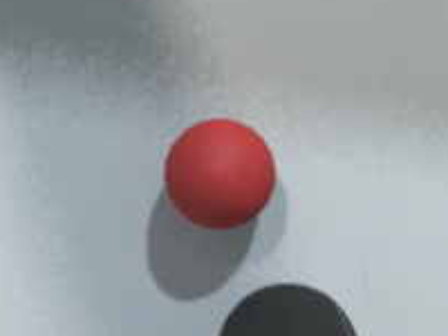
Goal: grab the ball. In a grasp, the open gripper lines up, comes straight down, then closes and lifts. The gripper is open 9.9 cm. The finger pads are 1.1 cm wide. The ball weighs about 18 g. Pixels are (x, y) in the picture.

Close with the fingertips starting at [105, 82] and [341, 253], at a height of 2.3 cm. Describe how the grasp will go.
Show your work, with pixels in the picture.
Way in: clear.
The fingers overlap it by 1.6 cm from their tips.
Width at the pads: 3.7 cm
Once gripped, the pads press on it about 10° from head-on.
Weight: about 18 g
Center of mass: [220, 174], 0.3 cm horizontally from the middle of where it's gripped
The pads can hold that.
Answer: It's held firmly, and lifts cleanly.
